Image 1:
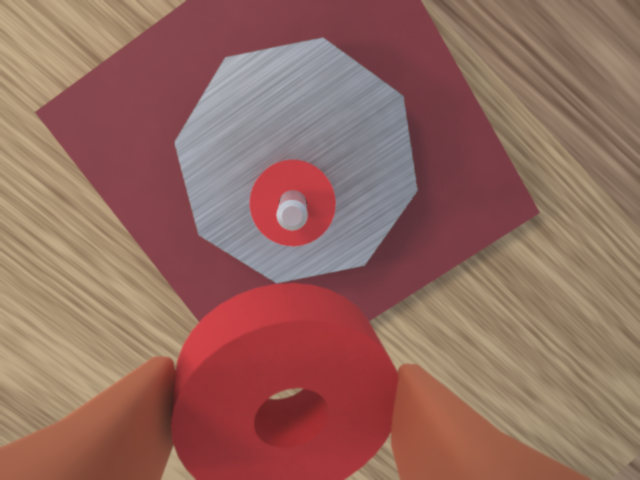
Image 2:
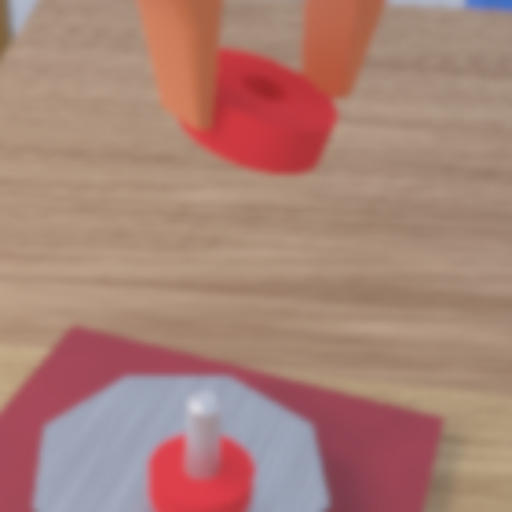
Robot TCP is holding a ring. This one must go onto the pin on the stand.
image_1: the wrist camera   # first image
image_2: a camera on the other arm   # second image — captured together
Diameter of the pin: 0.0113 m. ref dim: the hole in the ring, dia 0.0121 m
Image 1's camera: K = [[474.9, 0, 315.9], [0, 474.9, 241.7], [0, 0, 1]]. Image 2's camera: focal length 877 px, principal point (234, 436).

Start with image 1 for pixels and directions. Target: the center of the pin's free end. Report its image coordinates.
(292, 216)
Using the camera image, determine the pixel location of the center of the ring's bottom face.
(281, 372)
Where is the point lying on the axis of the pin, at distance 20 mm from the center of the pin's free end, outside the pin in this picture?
(291, 226)
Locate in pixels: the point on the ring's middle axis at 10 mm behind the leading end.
(290, 412)
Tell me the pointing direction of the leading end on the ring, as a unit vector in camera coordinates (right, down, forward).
[-0.22, -0.40, 0.89]
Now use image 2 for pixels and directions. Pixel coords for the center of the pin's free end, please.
(205, 398)
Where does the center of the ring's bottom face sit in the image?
(248, 132)
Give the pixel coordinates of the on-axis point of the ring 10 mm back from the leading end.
(262, 93)
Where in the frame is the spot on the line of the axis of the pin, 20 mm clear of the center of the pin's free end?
(207, 347)
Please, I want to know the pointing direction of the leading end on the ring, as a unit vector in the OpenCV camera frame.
[-0.32, 0.67, 0.67]
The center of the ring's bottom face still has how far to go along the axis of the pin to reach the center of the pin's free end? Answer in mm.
92 mm
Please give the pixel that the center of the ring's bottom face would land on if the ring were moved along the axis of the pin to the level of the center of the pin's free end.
(227, 422)
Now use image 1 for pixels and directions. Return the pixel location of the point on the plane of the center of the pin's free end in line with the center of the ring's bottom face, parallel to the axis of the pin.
(289, 251)
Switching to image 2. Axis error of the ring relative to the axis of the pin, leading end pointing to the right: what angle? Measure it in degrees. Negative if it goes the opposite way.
-15
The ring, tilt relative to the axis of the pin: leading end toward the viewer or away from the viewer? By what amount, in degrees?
Away, 2°
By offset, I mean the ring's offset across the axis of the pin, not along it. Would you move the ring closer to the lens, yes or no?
No
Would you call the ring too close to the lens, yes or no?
Yes
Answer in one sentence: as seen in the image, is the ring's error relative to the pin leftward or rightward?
Its error is rightward.
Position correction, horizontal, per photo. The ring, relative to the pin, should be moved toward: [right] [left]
Left
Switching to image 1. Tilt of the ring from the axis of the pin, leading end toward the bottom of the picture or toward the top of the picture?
Up
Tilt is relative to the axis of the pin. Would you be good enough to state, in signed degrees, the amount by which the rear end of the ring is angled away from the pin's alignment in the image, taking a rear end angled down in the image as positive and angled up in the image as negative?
+11°
